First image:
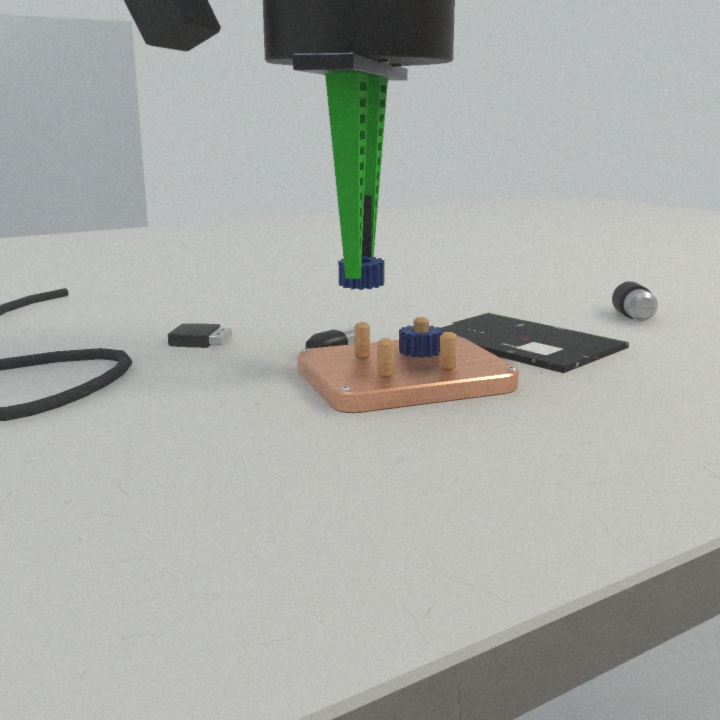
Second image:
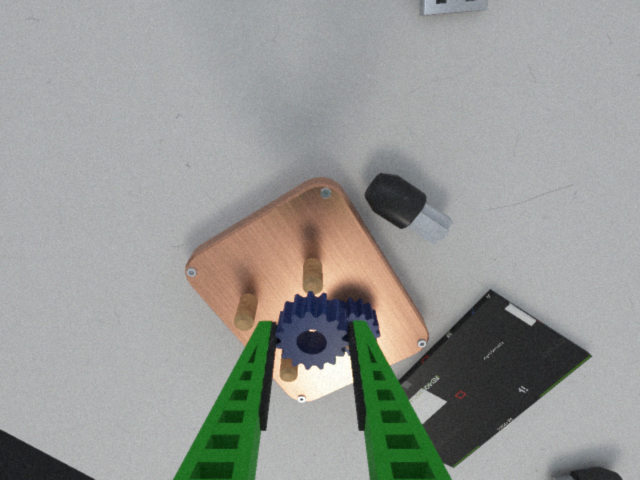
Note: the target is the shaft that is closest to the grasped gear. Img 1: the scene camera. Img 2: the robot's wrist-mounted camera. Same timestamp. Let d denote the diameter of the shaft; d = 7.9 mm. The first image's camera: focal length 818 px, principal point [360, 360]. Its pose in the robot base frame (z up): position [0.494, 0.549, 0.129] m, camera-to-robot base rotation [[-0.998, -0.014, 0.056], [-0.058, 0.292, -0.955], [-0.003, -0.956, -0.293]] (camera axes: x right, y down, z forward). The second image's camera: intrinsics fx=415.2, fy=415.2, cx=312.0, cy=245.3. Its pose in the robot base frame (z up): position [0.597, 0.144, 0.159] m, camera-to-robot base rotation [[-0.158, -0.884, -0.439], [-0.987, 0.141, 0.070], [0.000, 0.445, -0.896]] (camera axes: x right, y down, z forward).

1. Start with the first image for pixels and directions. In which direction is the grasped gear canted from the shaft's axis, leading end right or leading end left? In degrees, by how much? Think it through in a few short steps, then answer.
Leading end at [361, 283]
10 mm back along its center line: [361, 263]
If it were straight, that would be at [361, 263]
The difference has a component of 0.2 px left
At about 2.06 px/mm, that's 0.2 / 2.06 = 0.1 mm
Its back end leans asin(0.1 / 10) = 1° that way, so its leading end points right
Answer: Right, 1°

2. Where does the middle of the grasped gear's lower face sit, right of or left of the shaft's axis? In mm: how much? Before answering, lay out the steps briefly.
Leading end at [361, 283], shaft at [362, 323]
Gap along the axis ≈ 19.8 mm
Pushed straight on, it lands at [361, 323]
Its miss has a component of 0.6 px left
Scale that way ≈ 2.02 px/mm
Offset = 0.6 / 2.02 = 0.3 mm
Answer: Left, 0.3 mm
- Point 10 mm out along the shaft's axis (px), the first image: [362, 303]
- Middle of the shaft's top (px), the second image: [312, 288]
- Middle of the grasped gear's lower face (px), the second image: [313, 319]
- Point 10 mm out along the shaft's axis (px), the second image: [312, 303]
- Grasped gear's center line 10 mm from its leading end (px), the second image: [311, 339]
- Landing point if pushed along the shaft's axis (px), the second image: [313, 287]
